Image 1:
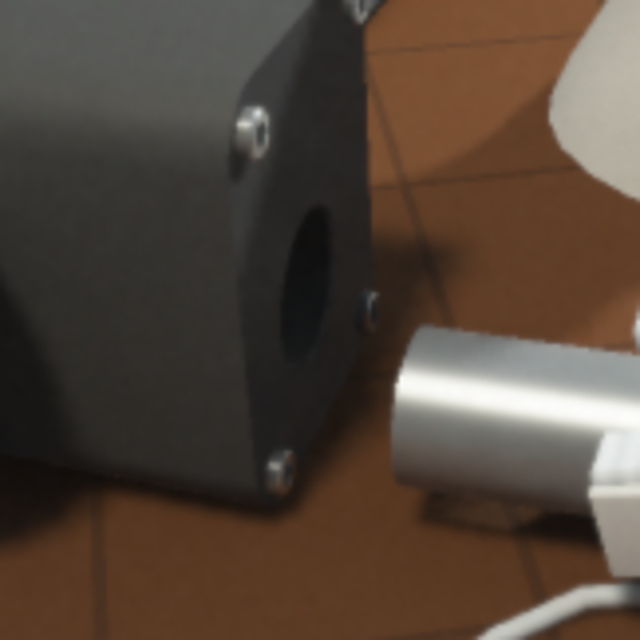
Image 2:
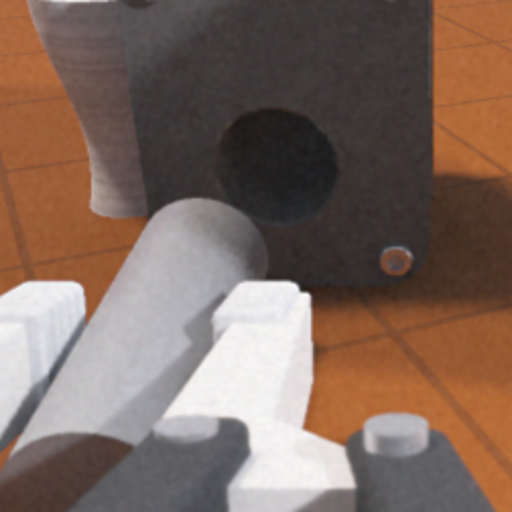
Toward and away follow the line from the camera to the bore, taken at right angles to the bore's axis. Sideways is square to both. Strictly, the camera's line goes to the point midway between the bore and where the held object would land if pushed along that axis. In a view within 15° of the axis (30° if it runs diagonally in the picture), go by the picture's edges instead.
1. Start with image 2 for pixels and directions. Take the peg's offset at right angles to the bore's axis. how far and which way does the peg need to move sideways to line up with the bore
4.8 mm right

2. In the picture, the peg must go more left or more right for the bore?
More right

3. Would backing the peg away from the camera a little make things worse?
Yes

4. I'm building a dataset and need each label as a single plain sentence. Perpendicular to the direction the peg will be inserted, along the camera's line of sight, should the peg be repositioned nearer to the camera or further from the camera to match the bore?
It should be repositioned nearer to the camera.
